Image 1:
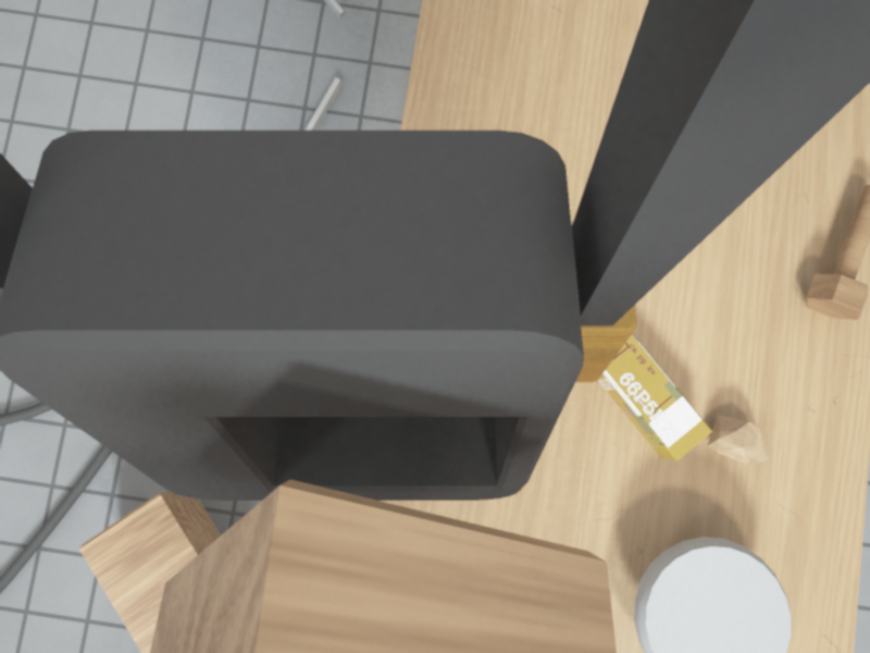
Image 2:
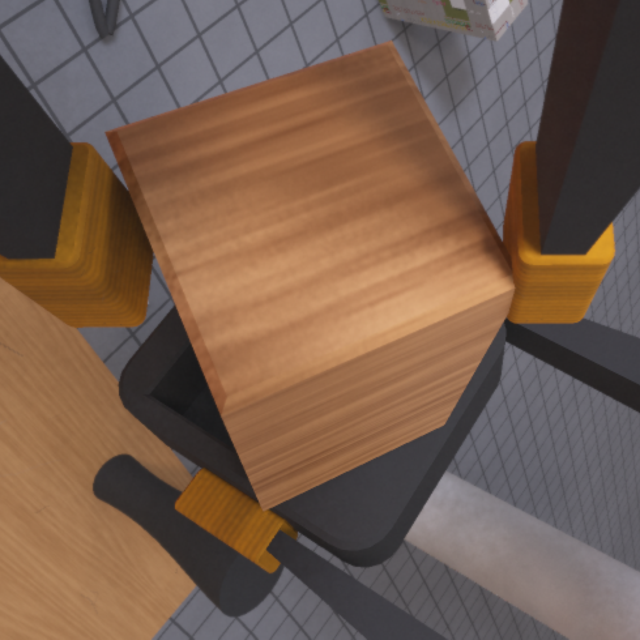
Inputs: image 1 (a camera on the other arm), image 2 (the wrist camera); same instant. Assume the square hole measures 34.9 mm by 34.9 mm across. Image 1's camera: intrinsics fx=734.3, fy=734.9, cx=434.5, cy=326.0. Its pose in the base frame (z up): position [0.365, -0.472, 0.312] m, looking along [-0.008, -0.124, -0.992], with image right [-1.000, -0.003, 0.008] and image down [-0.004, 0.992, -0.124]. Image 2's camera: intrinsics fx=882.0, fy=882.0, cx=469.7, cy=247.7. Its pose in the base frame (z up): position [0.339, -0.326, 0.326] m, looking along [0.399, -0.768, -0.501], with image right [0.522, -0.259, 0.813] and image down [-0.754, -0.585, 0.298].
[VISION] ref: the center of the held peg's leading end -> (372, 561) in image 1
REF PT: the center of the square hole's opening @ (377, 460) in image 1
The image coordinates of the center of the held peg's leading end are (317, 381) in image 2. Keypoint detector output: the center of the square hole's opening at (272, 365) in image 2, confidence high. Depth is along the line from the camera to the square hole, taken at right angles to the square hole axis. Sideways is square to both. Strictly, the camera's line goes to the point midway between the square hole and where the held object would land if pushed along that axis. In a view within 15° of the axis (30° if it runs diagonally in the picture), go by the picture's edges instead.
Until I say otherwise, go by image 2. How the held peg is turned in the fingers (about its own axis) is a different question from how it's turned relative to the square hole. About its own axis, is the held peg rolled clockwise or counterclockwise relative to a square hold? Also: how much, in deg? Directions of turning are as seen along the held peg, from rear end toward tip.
Counterclockwise, 26°

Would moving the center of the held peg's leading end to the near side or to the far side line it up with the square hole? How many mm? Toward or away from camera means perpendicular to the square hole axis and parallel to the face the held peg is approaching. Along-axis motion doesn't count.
Far side, 13.3 mm

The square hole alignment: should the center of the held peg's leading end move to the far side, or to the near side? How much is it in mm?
Far side, 13.3 mm

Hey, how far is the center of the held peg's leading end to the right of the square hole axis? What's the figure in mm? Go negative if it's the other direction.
6.3

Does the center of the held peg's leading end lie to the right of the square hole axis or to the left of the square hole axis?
Right

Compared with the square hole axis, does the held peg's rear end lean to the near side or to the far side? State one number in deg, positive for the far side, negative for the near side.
-7

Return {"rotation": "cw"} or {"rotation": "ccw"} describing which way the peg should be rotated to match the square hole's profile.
{"rotation": "ccw"}

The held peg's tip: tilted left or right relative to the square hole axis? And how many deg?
Left, 5°
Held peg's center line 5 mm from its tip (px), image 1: (369, 610)
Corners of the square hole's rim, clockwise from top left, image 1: (211, 419), (521, 419), (497, 490), (272, 490)
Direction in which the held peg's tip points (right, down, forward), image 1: [0.02, -0.83, 0.56]
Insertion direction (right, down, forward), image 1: [0.00, -0.90, 0.43]
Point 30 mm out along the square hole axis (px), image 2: (239, 305)
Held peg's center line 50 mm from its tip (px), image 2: (316, 280)
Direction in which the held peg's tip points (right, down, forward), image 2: [-0.15, 0.40, 0.90]
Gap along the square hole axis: 15.0 mm
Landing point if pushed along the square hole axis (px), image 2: (328, 406)
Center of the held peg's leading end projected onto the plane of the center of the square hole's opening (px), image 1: (377, 426)

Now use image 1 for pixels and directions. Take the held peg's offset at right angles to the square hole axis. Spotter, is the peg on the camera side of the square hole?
Yes

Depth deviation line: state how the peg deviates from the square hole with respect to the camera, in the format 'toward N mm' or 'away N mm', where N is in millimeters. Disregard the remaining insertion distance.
toward 14.7 mm

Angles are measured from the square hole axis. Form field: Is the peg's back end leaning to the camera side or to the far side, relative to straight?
The back end leans 9° to the camera side.

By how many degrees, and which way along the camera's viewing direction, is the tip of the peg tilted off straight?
9° away from the camera
